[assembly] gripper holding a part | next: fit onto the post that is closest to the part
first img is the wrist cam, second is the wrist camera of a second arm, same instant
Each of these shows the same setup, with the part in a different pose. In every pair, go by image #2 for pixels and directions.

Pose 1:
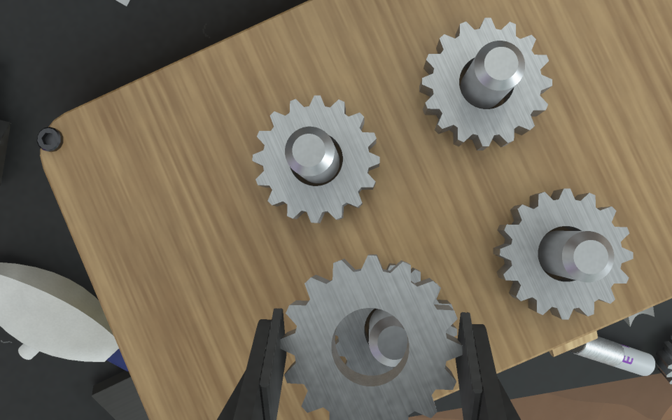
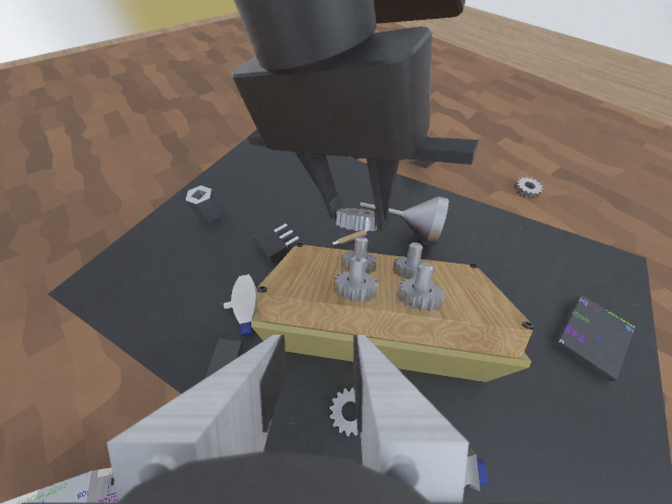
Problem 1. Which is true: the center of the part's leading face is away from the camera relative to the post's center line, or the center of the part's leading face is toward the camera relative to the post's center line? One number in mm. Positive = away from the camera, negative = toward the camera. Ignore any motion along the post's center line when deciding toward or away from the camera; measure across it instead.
5.9

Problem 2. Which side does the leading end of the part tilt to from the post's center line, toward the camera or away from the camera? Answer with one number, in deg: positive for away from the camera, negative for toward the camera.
-1.2

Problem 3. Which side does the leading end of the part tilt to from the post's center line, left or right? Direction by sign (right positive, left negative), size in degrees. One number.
0.4

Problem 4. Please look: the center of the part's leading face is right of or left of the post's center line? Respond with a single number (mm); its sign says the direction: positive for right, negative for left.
-2.8

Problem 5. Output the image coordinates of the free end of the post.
(359, 256)

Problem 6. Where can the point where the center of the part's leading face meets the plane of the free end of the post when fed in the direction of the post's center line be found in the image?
(355, 252)

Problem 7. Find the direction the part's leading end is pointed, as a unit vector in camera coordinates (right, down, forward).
[-0.08, 0.94, 0.33]

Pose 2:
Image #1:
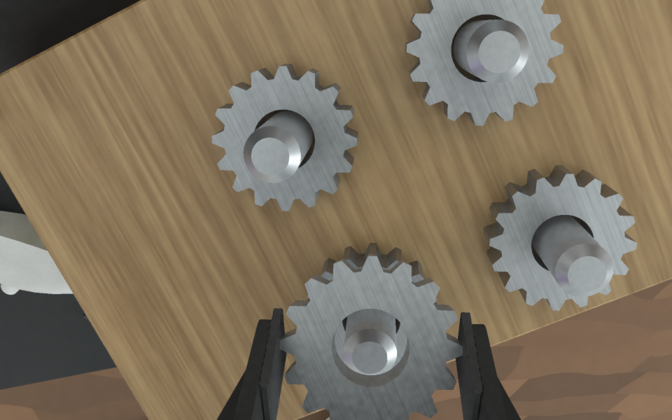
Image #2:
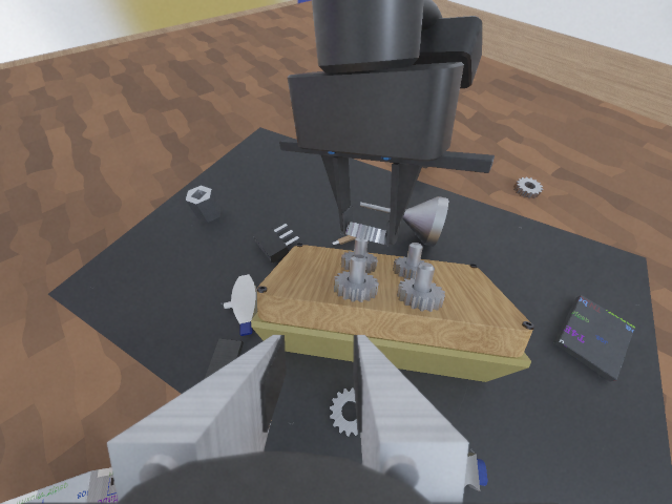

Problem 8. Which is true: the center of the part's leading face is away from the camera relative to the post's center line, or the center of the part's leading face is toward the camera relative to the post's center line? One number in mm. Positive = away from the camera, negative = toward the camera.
8.4

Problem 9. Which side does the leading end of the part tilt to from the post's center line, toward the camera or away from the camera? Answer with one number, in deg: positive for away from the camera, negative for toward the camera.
-15.5

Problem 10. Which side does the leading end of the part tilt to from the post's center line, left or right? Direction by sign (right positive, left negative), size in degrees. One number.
-7.7

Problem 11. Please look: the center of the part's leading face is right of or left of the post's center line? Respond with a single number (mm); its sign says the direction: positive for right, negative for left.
4.2

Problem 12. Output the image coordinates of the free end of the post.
(359, 256)

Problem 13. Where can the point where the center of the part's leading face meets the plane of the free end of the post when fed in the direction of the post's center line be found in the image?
(365, 252)

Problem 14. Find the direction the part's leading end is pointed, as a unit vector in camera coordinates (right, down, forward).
[-0.25, 0.96, 0.10]

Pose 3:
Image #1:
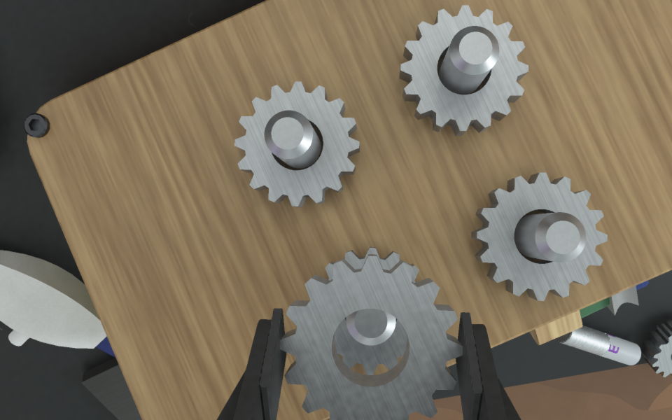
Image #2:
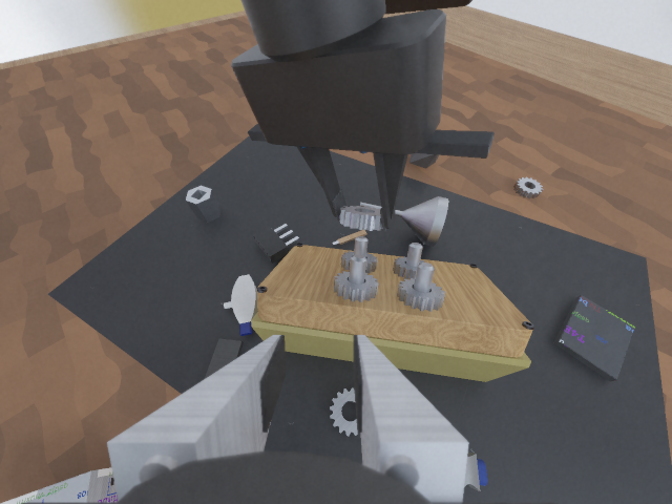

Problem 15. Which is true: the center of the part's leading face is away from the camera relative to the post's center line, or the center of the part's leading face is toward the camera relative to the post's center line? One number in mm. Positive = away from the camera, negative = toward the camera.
0.0

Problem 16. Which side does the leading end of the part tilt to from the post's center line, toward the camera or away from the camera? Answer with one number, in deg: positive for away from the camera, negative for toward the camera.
0.0

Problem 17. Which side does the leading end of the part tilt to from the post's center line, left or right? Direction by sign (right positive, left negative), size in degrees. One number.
0.0

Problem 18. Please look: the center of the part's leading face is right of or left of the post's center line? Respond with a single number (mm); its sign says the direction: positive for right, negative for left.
0.0

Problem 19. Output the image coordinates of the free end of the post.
(359, 256)

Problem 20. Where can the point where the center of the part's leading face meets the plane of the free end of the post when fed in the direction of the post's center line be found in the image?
(359, 256)

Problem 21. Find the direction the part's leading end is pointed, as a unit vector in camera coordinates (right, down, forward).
[-0.09, 0.93, 0.35]

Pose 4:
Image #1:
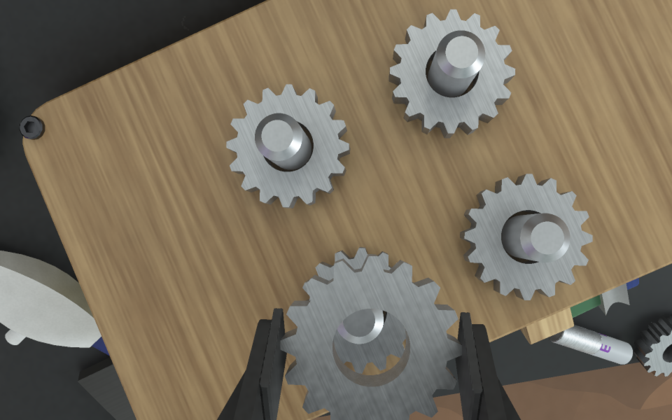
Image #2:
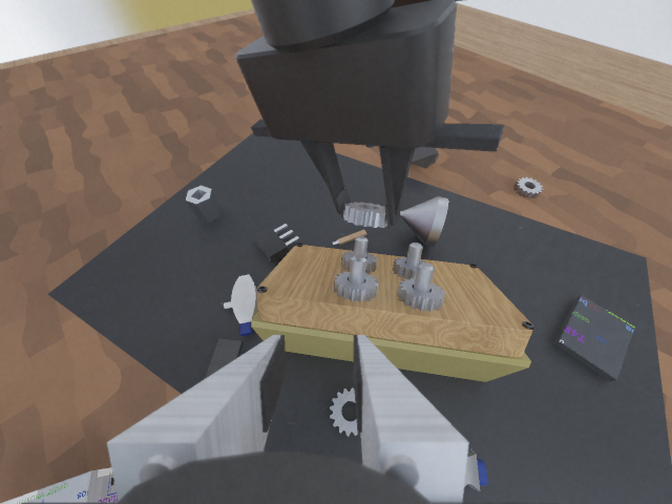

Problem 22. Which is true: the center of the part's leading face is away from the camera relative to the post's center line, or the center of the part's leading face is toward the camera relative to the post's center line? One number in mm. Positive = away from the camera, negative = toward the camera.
-0.9

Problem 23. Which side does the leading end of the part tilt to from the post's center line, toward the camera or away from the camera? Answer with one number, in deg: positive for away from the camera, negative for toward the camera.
0.6

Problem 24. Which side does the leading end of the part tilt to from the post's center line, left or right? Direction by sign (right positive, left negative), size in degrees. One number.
-1.5

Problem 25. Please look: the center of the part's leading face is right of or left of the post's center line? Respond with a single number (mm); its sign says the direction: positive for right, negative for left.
2.4

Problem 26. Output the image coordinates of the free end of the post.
(359, 256)

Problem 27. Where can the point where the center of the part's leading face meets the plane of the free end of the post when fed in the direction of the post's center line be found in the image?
(362, 257)

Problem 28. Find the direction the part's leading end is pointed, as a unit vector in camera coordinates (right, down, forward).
[-0.11, 0.92, 0.36]

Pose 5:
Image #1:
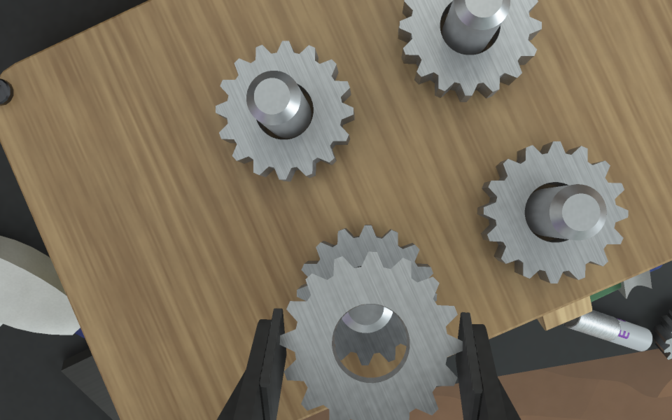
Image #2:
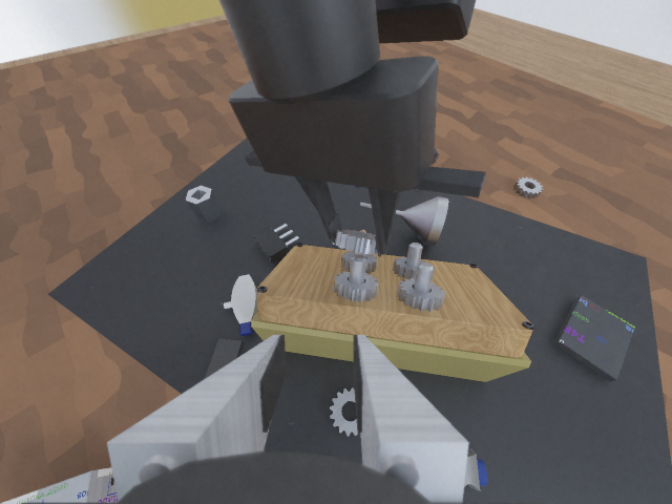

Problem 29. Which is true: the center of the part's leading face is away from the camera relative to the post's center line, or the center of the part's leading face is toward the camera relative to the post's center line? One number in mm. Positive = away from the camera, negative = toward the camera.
-5.2

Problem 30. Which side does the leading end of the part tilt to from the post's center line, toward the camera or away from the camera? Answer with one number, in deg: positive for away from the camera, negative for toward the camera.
-7.4

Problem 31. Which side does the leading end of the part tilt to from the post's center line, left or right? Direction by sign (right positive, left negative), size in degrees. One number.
-3.9

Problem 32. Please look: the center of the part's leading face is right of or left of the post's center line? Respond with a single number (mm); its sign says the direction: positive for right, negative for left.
-1.3

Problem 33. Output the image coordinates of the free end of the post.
(359, 256)

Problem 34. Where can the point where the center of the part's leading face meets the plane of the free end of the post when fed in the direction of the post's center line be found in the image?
(357, 258)

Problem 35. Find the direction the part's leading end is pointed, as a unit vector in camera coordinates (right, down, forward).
[-0.17, 0.96, 0.23]

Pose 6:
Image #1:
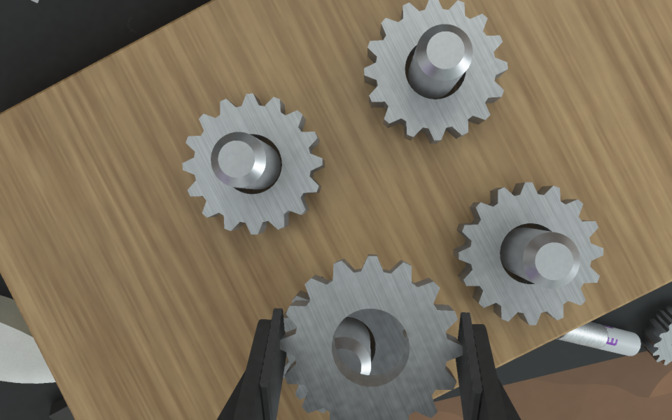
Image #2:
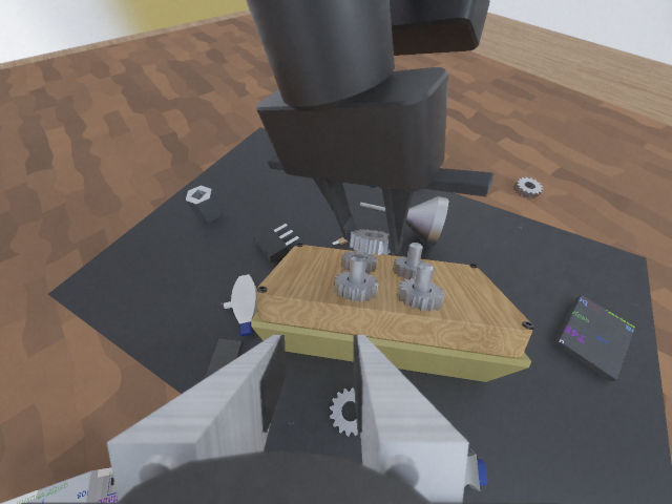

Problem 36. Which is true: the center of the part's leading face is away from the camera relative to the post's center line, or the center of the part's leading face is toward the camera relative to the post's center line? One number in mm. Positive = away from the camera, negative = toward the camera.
3.8

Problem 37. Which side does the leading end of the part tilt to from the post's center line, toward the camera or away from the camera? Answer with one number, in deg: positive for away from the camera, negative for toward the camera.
-2.5

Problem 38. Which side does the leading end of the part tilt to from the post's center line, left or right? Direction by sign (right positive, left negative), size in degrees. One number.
-0.5

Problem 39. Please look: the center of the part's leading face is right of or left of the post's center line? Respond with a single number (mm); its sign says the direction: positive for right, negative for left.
8.0

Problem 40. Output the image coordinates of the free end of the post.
(359, 256)

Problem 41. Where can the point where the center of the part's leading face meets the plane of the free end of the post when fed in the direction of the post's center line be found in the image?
(370, 255)

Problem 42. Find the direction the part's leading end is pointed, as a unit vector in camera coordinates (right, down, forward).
[-0.10, 0.95, 0.31]
